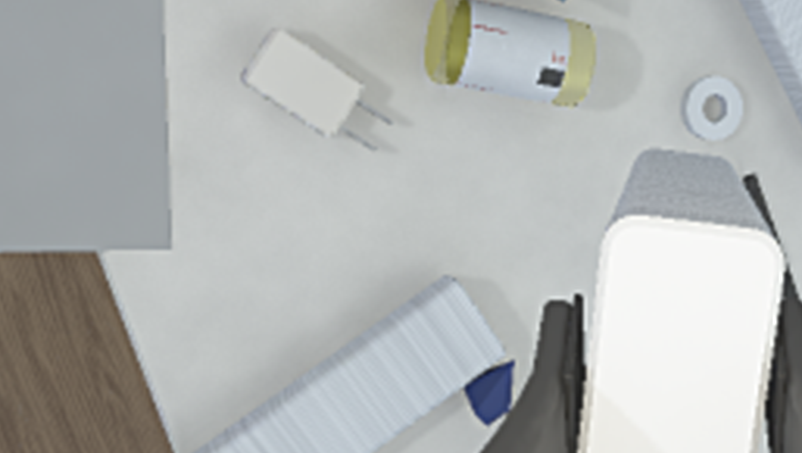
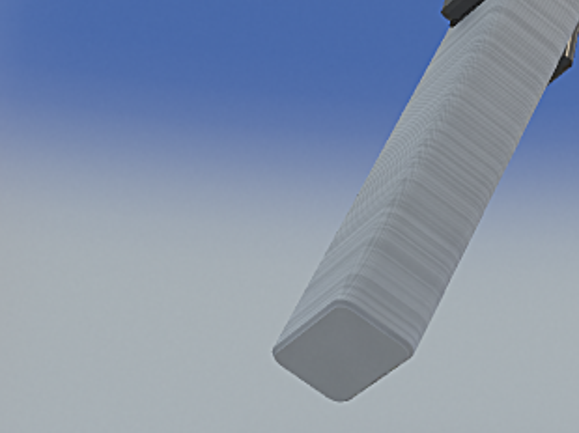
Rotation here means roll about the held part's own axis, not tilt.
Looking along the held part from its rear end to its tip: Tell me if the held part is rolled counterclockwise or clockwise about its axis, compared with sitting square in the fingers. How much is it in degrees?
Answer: Clockwise, 7°
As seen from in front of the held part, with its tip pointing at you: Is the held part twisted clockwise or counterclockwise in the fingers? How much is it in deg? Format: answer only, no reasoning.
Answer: Counterclockwise, 7°
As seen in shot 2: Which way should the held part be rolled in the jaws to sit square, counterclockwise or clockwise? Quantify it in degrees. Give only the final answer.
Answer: Clockwise, 7°
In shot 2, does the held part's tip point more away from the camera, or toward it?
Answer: Toward
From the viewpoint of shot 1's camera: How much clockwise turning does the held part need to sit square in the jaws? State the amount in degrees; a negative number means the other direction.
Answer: -7
